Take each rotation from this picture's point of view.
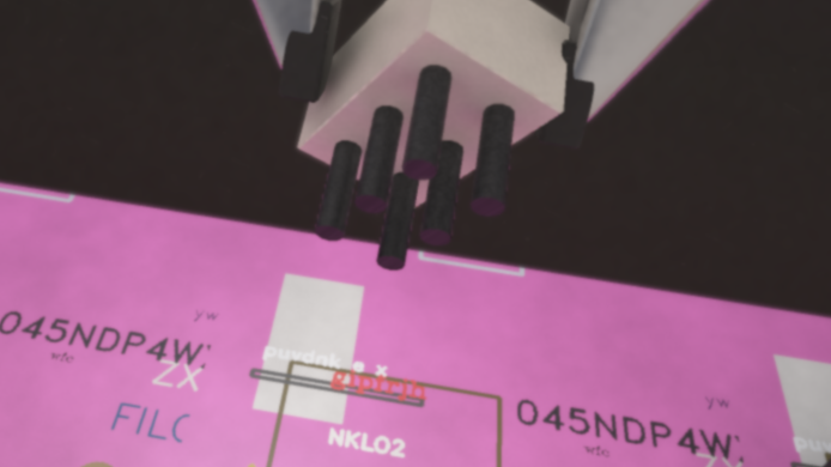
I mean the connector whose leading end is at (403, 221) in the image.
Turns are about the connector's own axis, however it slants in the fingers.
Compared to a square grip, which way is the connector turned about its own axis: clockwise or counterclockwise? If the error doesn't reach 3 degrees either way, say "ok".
Clockwise

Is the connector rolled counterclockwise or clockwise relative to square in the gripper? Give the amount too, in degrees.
28 degrees clockwise

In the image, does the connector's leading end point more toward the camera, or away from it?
Toward
